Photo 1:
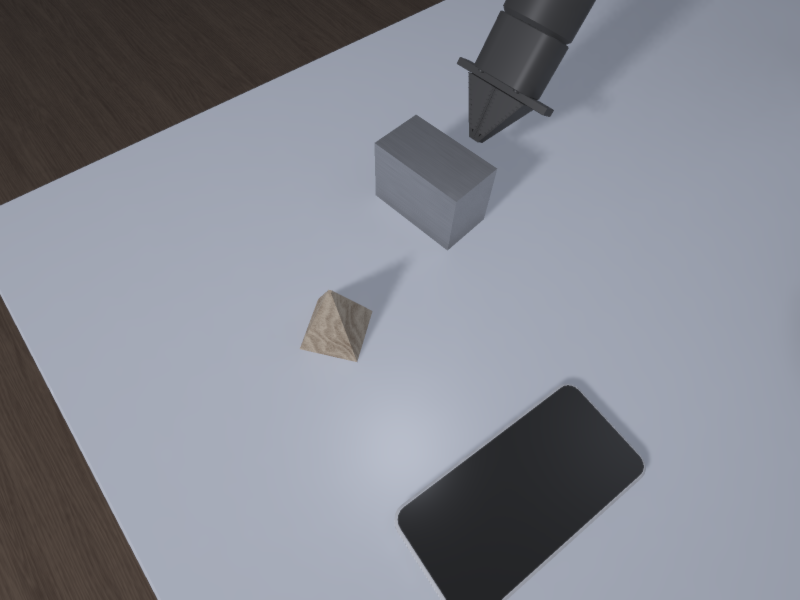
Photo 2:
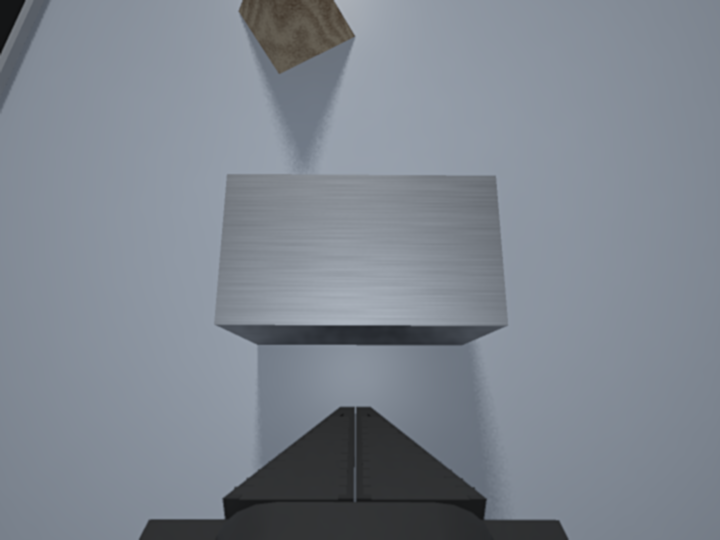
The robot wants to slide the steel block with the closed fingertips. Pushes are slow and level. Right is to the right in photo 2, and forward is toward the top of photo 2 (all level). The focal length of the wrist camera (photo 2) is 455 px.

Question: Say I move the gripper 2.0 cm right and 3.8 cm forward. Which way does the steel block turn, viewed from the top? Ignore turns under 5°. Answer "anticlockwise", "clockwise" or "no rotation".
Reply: anticlockwise

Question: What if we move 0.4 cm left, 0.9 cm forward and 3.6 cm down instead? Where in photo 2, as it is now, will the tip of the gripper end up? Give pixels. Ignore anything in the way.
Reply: (346, 388)

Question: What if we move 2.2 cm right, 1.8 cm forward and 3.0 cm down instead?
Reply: (413, 364)

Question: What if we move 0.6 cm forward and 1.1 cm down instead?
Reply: (355, 399)

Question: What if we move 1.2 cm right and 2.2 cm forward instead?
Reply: (392, 348)
